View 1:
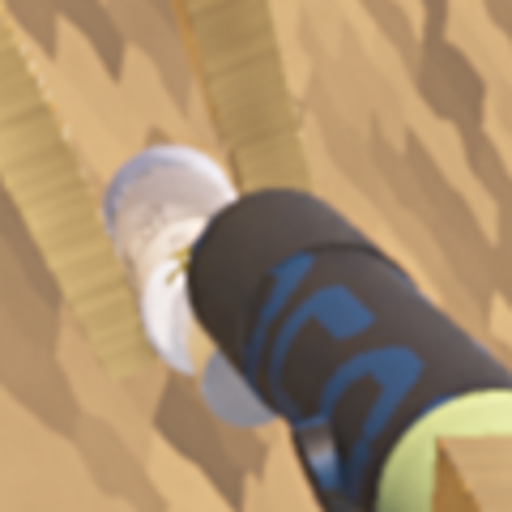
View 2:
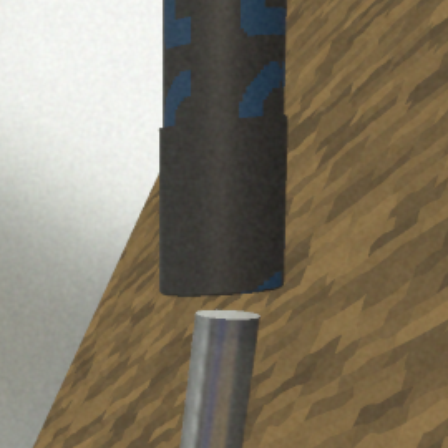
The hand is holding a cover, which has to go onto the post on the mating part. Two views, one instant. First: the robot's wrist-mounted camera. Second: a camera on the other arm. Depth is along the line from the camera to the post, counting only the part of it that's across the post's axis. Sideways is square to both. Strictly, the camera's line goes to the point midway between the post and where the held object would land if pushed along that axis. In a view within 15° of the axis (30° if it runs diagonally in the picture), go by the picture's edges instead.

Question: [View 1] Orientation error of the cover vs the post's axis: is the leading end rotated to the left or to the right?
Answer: left
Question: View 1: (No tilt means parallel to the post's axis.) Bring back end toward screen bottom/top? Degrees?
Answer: Toward screen top, 2°
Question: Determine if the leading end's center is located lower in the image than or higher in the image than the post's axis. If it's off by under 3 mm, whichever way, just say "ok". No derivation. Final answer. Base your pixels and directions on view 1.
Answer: higher
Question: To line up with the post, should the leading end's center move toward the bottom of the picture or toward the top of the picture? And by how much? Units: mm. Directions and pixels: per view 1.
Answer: down, 8.9 mm
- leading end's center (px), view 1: [272, 273]
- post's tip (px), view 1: [250, 380]
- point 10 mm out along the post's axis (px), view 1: [267, 415]
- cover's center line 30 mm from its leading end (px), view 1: [383, 389]
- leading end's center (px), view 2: [220, 290]
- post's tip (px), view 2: [227, 314]
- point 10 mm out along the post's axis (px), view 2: [238, 226]
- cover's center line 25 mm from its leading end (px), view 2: [223, 45]
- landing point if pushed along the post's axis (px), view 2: [216, 325]
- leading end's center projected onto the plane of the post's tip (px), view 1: [265, 262]
